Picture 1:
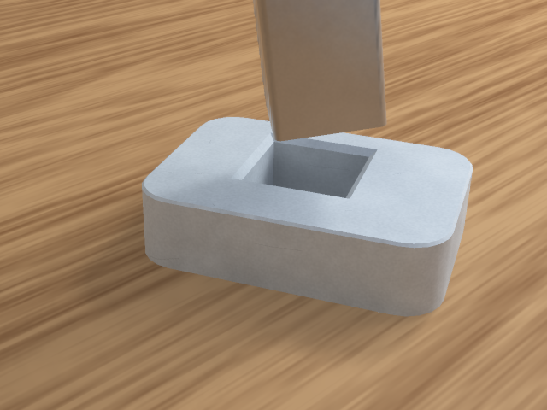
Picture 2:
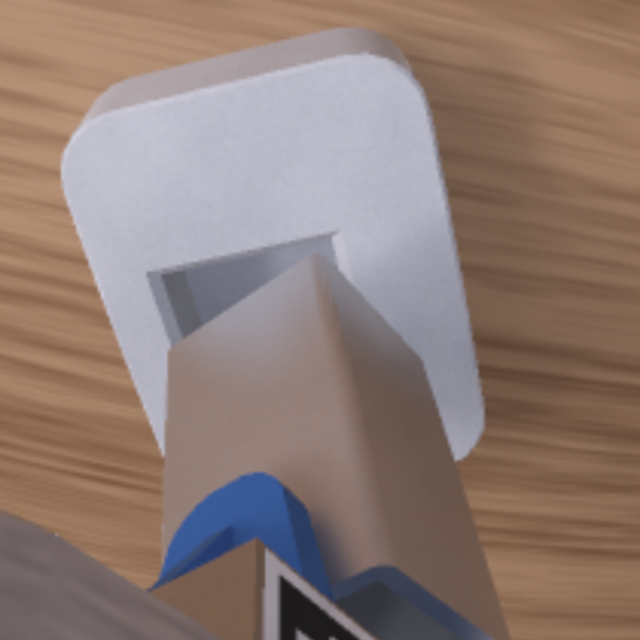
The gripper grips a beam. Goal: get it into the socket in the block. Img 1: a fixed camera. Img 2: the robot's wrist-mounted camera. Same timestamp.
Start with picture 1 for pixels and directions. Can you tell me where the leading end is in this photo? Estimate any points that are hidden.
[323, 112]
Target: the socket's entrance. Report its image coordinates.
[307, 163]
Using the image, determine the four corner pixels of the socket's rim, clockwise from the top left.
[274, 136], [369, 151], [344, 194], [239, 176]
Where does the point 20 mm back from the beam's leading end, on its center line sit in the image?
[317, 42]
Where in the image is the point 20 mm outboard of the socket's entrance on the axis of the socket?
[310, 99]
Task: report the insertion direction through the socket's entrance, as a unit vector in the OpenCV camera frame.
[-0.02, 0.88, 0.47]
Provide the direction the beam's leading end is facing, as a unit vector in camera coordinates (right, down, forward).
[0.11, 0.87, 0.48]
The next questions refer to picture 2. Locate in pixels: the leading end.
[298, 361]
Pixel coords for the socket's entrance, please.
[266, 335]
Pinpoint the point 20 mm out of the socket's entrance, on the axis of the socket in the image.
[264, 401]
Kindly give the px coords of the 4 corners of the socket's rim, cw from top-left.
[159, 279], [331, 242], [367, 386], [207, 417]
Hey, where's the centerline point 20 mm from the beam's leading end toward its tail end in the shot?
[311, 452]
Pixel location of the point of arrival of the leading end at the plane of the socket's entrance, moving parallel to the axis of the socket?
[296, 300]
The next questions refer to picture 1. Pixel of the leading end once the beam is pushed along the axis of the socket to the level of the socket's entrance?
[319, 176]
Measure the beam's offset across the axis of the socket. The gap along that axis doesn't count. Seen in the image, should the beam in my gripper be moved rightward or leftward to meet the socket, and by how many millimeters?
Leftward, 3.9 mm
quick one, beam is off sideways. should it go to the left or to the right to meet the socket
to the left
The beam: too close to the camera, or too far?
Too close
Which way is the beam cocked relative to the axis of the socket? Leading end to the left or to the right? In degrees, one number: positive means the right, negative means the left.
+8
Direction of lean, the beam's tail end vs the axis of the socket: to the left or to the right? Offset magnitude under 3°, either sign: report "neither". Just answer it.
left
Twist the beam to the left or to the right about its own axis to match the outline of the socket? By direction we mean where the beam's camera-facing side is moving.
left
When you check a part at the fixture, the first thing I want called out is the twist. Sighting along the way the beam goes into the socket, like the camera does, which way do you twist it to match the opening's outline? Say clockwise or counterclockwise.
clockwise
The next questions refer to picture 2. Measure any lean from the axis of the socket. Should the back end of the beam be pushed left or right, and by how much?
Left, 5°
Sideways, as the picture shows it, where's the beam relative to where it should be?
Too far right
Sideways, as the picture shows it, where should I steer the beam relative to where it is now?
Further left
